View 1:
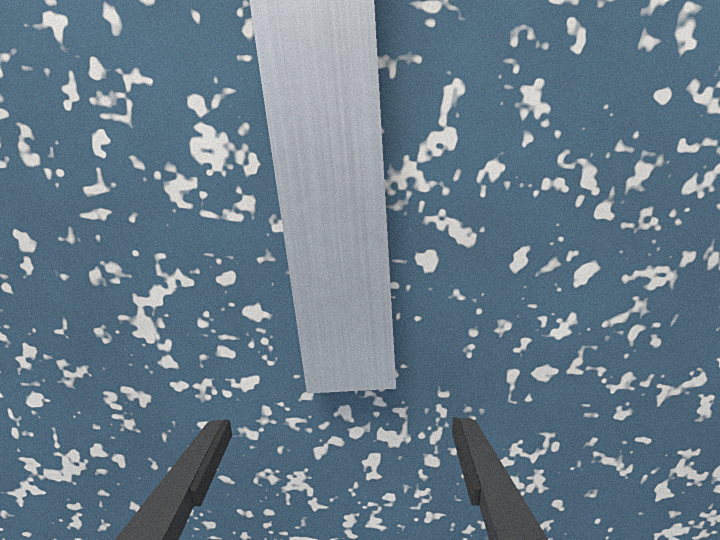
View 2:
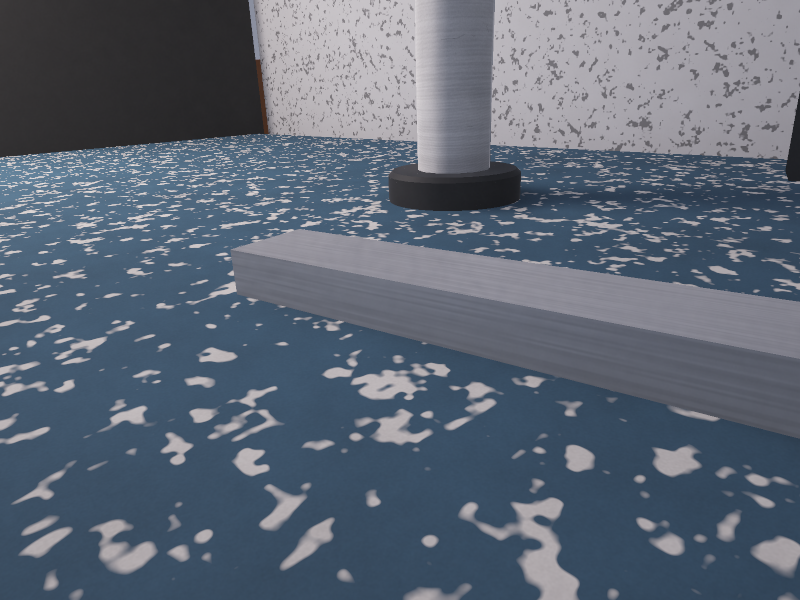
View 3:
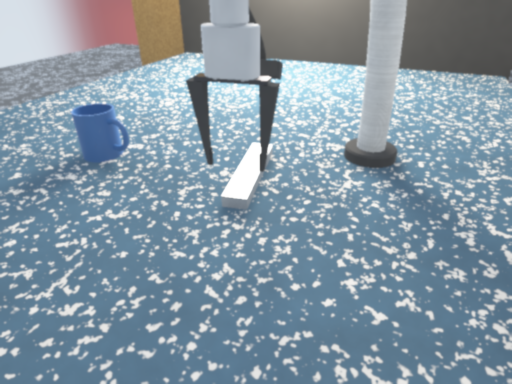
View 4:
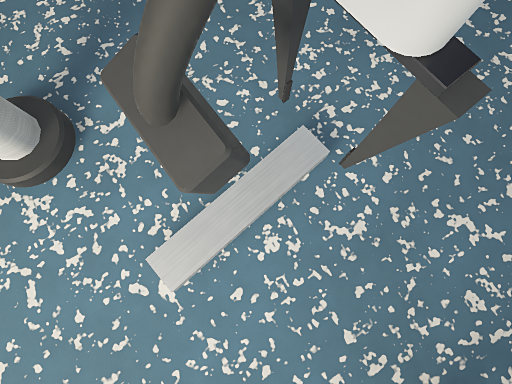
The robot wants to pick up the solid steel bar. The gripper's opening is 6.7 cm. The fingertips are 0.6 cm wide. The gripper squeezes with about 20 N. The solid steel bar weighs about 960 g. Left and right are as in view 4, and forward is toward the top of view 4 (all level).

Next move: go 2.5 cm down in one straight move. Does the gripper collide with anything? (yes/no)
no
